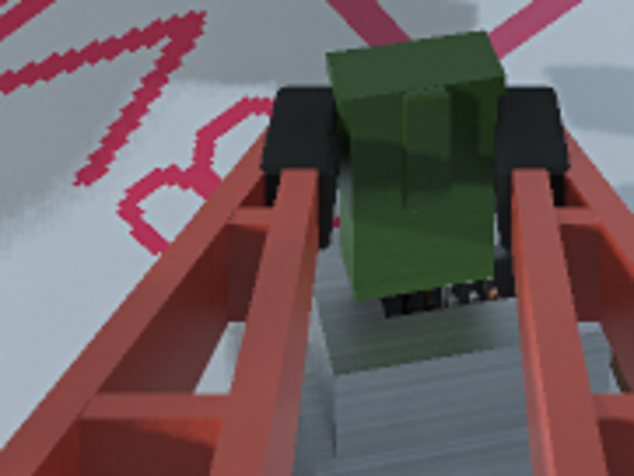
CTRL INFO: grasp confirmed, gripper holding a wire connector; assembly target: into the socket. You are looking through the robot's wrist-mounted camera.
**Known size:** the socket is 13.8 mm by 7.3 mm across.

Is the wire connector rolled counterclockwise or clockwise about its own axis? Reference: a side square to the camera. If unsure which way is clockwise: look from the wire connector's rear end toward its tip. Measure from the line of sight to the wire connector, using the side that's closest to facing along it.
counterclockwise
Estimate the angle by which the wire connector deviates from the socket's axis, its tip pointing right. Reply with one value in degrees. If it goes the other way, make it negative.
0
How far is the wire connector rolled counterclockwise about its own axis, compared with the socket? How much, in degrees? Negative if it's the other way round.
1
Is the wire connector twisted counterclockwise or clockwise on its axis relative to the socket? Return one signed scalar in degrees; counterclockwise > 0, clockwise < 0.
1
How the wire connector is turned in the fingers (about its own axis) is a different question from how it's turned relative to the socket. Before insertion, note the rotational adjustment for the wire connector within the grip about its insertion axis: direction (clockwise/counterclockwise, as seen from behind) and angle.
Clockwise, 14°
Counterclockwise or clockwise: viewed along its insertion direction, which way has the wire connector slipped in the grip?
It has slipped counterclockwise in the grip.
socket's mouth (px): (450, 279)
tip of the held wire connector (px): (416, 268)
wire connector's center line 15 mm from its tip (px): (415, 138)
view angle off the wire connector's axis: 48 degrees
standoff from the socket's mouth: 2 mm
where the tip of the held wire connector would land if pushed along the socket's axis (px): (416, 284)
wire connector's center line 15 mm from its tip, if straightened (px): (416, 137)
